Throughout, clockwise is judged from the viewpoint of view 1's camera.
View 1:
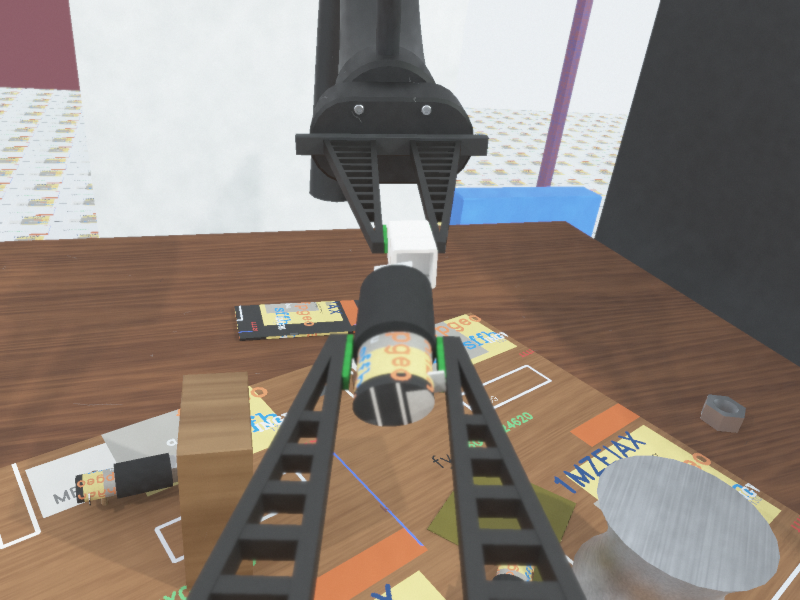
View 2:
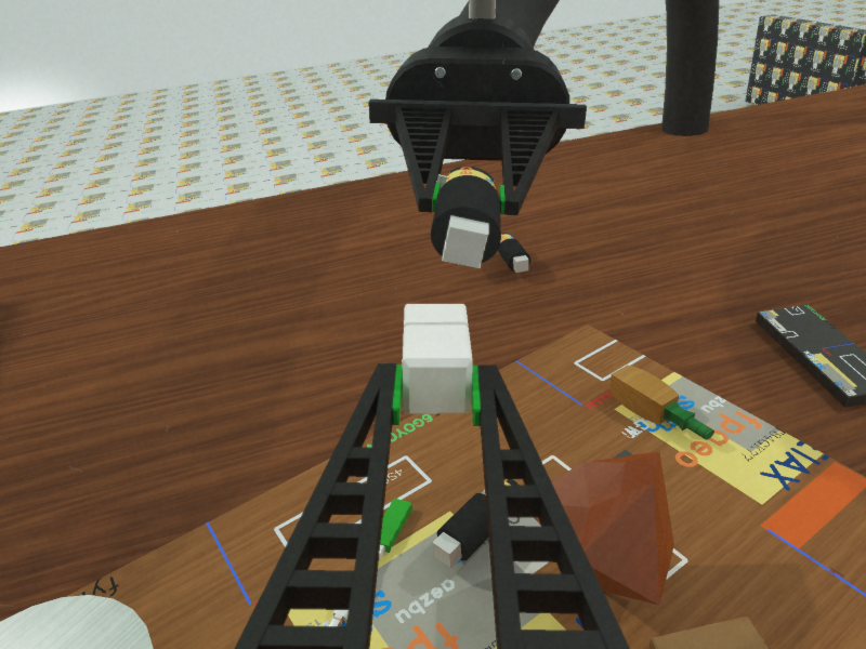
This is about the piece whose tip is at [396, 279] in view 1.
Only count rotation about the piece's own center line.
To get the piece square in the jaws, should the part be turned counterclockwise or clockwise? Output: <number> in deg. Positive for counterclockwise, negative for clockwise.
-10
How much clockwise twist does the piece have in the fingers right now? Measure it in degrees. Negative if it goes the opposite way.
-10
